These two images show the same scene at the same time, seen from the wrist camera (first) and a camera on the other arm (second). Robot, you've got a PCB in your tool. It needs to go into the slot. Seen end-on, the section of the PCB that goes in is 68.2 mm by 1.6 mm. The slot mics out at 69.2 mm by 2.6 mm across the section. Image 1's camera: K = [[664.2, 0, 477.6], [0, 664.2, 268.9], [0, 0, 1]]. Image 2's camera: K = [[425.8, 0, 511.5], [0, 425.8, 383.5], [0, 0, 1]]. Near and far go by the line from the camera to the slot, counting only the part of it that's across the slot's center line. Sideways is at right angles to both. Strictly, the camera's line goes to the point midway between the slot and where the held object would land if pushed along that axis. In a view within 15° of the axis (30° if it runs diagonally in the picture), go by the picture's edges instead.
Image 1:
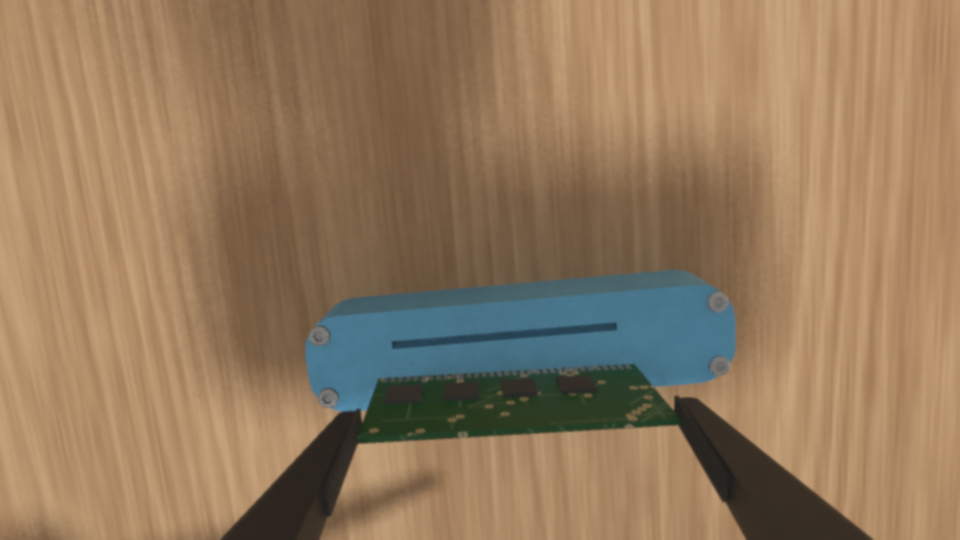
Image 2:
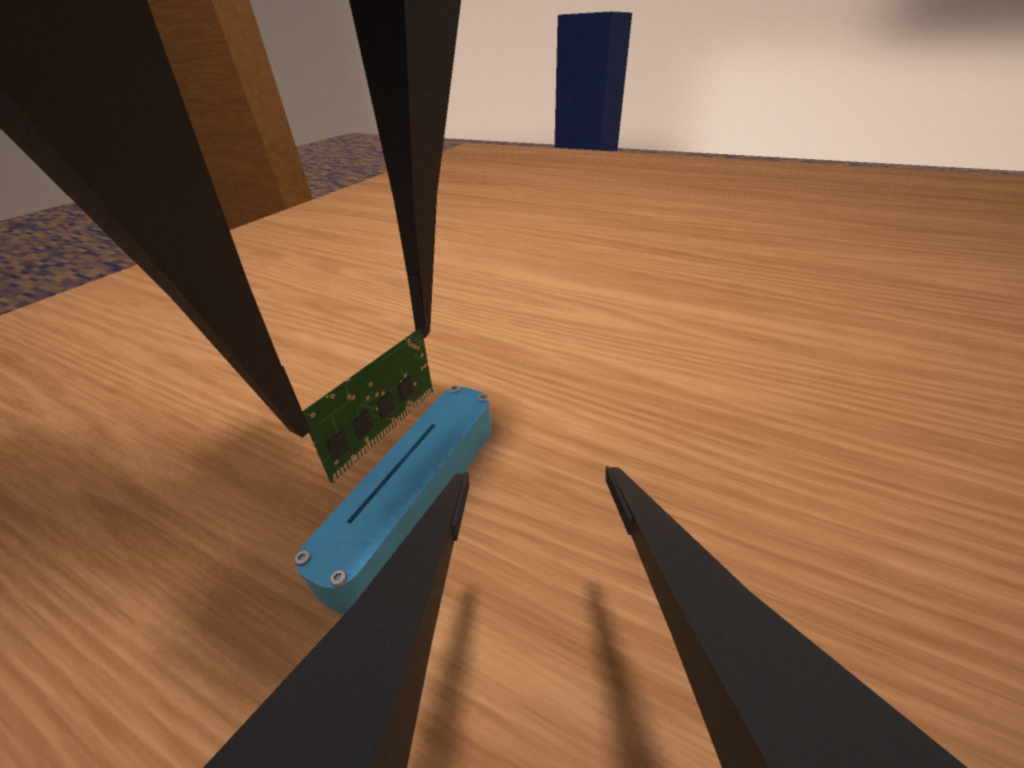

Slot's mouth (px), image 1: (503, 335)
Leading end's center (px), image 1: (506, 373)
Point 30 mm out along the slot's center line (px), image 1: (506, 367)
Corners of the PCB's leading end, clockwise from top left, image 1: (383, 377), (629, 363), (629, 369), (383, 383)
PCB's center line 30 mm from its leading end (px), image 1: (516, 416)
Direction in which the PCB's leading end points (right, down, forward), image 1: [-0.03, -0.17, 0.99]
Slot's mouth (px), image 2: (395, 468)
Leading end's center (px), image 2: (387, 431)
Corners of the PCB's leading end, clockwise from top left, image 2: (332, 480), (429, 392), (431, 393), (335, 481)
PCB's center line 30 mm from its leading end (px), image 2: (373, 380)
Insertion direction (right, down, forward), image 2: [0.04, 0.77, 0.63]
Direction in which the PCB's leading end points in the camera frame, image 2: [0.03, 0.80, 0.60]
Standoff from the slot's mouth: 27.5 mm
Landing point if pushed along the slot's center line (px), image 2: (399, 469)
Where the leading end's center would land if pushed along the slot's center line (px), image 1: (504, 343)
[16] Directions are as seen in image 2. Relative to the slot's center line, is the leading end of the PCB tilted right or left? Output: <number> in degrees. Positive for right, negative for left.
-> -1
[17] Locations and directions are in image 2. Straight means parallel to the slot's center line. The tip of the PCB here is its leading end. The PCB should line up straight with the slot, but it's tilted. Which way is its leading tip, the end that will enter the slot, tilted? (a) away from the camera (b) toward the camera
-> b
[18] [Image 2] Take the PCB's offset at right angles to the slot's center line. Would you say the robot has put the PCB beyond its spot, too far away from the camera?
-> No
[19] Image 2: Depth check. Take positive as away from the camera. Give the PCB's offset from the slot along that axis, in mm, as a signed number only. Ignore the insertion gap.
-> -1.9
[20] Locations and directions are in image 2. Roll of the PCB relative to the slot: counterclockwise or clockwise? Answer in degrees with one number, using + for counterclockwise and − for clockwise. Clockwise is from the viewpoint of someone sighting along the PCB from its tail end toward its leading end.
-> -2
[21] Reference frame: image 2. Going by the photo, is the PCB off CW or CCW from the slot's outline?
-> It's off 2° CW.
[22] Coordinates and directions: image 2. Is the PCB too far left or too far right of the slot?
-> right
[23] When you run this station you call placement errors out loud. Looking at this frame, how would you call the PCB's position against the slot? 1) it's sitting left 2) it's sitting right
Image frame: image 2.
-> 2
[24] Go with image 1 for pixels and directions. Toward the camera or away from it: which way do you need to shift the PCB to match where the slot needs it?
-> Toward
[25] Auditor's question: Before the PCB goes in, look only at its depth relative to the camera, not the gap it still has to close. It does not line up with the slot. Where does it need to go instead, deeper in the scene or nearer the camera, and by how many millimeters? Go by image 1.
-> Nearer the camera, 2.4 mm
